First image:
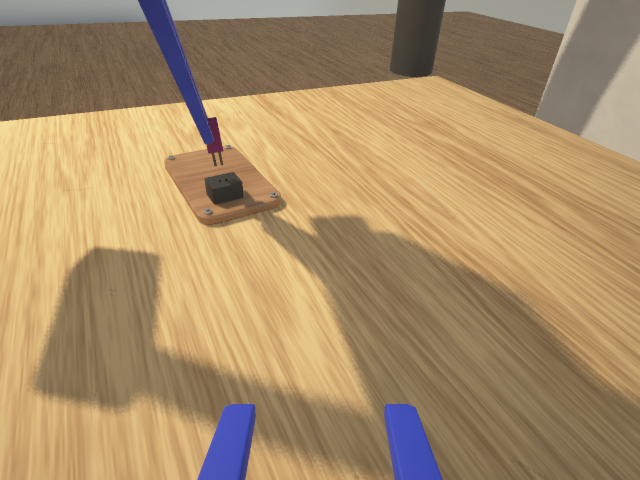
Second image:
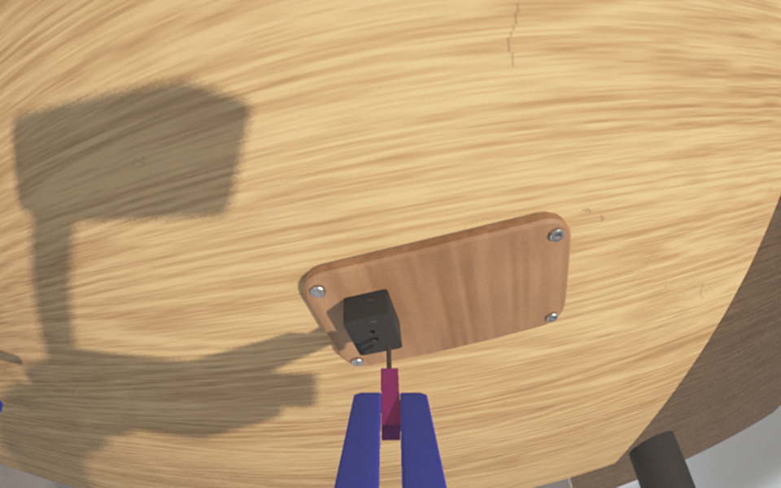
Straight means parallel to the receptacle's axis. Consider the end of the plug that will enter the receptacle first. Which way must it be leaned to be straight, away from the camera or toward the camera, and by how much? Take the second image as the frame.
Toward the camera, 6°
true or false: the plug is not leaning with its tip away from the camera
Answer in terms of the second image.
false
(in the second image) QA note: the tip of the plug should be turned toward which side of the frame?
Left
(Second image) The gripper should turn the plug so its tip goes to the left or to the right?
So the tip goes to the left.
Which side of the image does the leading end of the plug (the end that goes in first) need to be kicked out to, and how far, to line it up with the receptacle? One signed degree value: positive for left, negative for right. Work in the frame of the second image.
2°
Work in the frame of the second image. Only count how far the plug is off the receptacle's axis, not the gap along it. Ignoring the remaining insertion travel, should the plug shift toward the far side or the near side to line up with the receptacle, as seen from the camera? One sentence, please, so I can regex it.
It should shift toward the far side.
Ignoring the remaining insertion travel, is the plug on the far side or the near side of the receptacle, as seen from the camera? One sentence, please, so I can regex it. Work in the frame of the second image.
It is on the near side.
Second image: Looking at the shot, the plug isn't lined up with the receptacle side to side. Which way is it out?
Right
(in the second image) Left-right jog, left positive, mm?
4 mm
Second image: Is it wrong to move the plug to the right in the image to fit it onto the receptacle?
Yes
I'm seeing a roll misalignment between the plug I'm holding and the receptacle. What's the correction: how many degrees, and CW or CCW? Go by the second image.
15° CCW
